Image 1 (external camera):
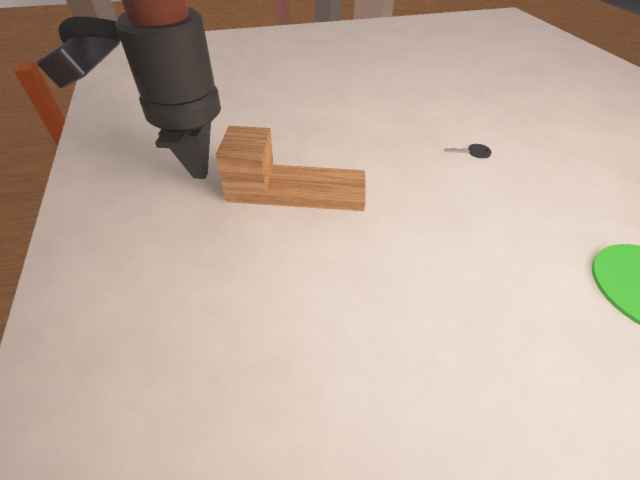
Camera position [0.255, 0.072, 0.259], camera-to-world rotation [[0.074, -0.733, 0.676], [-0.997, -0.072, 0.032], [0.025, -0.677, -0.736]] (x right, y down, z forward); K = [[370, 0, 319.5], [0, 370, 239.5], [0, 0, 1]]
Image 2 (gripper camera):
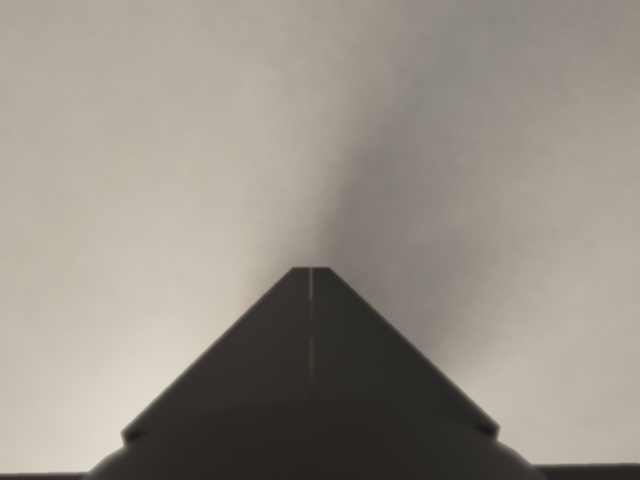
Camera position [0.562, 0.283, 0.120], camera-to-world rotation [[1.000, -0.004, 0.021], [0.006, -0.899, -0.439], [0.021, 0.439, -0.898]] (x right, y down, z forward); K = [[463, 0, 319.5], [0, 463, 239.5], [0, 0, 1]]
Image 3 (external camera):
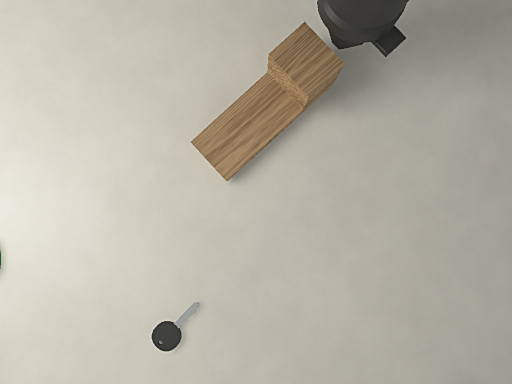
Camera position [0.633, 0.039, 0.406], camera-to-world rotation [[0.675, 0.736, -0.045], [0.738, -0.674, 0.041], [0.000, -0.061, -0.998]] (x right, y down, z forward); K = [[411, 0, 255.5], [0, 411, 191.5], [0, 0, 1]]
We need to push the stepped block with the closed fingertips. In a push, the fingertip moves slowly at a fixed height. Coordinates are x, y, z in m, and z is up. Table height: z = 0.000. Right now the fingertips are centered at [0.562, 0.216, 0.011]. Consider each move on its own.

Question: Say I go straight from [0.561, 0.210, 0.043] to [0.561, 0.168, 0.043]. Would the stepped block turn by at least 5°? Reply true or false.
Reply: false

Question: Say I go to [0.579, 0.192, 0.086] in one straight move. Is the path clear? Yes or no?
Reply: Yes

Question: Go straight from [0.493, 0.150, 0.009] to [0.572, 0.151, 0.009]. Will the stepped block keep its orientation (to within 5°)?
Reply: No.

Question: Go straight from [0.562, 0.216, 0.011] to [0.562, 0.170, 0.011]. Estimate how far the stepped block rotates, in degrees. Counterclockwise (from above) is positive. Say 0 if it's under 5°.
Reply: 0

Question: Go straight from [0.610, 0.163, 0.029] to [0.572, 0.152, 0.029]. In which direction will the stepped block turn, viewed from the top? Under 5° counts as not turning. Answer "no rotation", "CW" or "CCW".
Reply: CCW

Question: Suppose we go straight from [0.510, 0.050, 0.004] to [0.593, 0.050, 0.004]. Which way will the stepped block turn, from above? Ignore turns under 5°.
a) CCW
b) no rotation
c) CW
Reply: a
